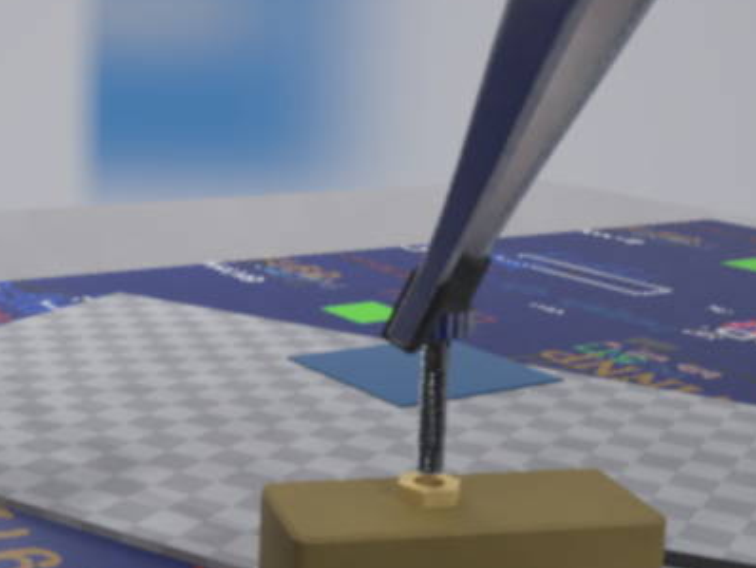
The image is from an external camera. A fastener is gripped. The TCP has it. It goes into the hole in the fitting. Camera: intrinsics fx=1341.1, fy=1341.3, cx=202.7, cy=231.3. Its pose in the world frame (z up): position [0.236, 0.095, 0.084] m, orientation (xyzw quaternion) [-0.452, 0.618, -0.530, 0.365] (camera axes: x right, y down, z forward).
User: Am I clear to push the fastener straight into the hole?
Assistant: Yes. It's lined up and straight, so guide it straight in.
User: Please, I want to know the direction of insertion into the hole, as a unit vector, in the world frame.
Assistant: [0.00, 0.00, -1.00]
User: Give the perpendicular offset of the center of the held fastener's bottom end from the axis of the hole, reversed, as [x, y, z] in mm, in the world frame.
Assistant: [-0.1, -0.1, 0.0]
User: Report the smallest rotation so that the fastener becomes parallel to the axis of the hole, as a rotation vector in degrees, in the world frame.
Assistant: [0, 0, 0]
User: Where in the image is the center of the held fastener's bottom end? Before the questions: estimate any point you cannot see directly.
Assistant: (429, 471)
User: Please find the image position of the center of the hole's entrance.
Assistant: (429, 481)
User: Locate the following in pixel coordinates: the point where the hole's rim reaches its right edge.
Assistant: (444, 482)
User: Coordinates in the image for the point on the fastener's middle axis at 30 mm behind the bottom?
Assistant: (437, 328)
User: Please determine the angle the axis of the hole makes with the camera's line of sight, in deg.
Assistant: 70°
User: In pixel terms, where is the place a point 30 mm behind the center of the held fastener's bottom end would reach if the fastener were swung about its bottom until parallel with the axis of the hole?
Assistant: (437, 328)
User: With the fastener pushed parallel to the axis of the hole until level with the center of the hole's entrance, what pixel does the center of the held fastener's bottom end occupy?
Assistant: (428, 481)
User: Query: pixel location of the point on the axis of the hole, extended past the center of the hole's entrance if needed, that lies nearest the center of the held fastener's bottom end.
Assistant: (429, 471)
